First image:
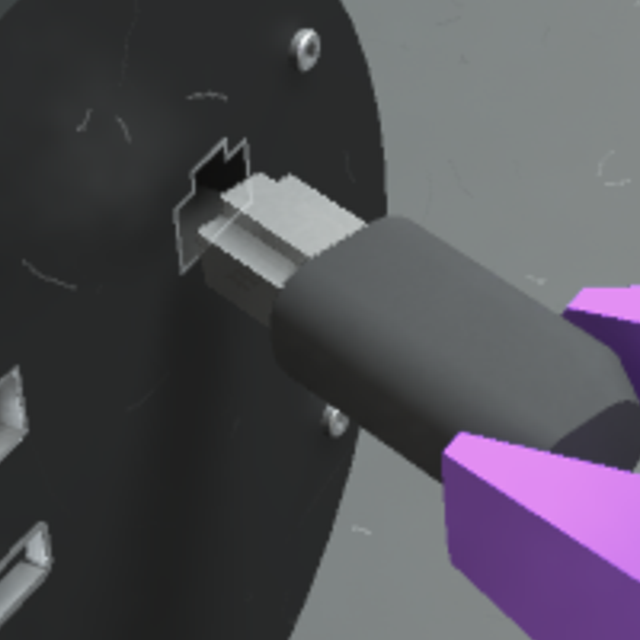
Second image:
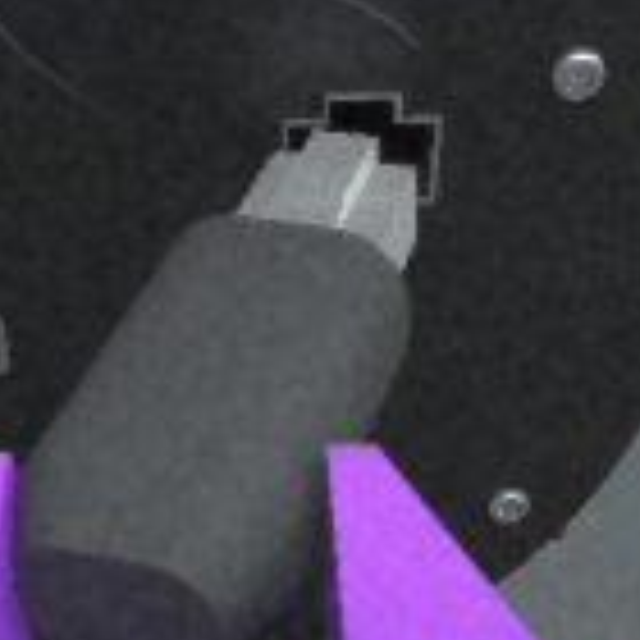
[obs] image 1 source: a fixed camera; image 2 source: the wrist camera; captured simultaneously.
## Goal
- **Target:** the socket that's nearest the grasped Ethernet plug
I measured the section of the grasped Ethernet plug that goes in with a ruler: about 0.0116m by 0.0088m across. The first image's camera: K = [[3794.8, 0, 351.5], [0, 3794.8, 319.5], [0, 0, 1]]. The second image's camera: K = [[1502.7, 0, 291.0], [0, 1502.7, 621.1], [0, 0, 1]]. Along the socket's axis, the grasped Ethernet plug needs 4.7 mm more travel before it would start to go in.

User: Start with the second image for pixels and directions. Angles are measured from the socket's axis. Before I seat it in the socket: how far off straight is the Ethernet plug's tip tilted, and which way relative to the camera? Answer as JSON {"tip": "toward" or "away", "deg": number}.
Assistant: {"tip": "away", "deg": 5}

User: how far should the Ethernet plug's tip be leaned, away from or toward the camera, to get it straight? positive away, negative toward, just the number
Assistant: -5°

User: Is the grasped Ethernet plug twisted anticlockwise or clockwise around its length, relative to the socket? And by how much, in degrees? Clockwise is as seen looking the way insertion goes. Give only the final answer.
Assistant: Anticlockwise, 3°

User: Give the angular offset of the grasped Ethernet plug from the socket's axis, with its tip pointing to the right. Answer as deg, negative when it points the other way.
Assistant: 19

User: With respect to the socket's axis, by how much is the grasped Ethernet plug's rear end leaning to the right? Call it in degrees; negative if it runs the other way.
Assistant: -19

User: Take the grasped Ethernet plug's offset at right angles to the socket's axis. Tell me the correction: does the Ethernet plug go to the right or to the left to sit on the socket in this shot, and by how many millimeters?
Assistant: To the right, 1.4 millimeters

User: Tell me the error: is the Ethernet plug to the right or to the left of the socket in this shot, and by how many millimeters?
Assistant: To the left, 1.4 millimeters
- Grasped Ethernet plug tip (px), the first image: (246,228)
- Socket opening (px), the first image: (213,206)
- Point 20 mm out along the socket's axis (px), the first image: (391,263)
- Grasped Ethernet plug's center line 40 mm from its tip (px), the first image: (520,413)
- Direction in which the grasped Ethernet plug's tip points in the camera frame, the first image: [-0.63, -0.43, 0.65]
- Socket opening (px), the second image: (360,162)
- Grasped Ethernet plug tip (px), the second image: (347,195)
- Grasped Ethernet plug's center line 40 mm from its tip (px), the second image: (171,511)
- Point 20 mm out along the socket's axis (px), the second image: (378,309)
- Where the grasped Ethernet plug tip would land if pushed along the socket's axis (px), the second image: (343,163)
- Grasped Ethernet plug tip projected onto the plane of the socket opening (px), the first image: (205,214)
